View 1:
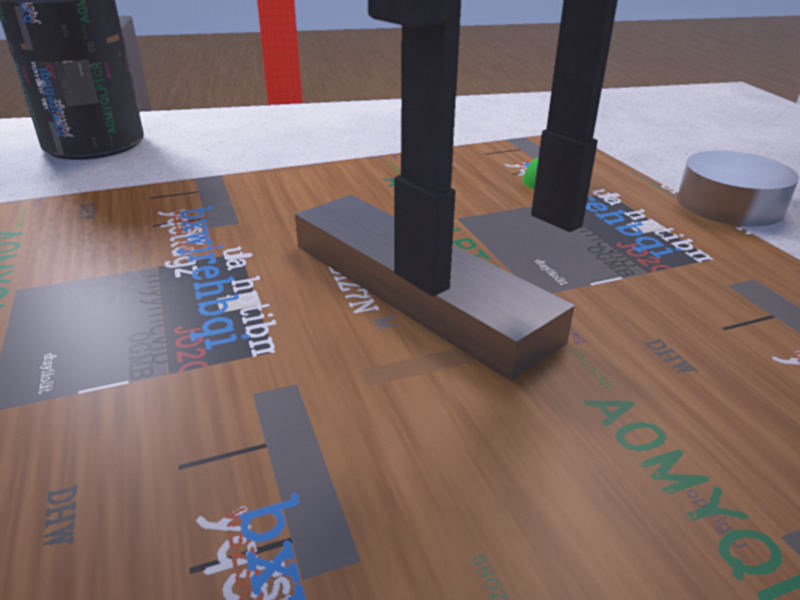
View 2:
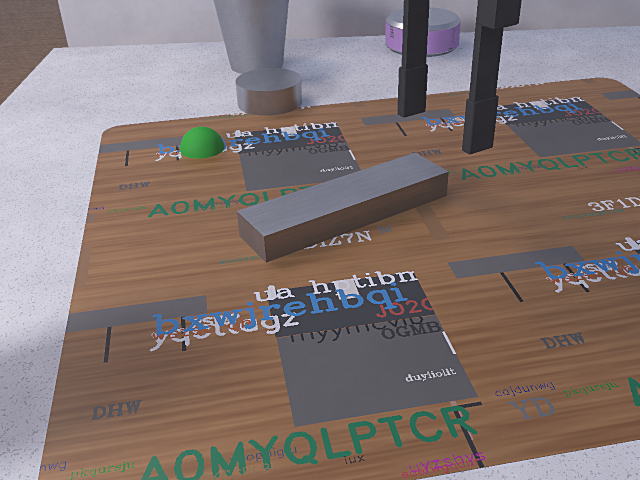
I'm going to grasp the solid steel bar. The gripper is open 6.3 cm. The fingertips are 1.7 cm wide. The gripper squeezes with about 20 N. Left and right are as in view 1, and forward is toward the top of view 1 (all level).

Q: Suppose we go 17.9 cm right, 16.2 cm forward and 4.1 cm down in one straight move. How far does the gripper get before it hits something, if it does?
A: About 20.3 cm
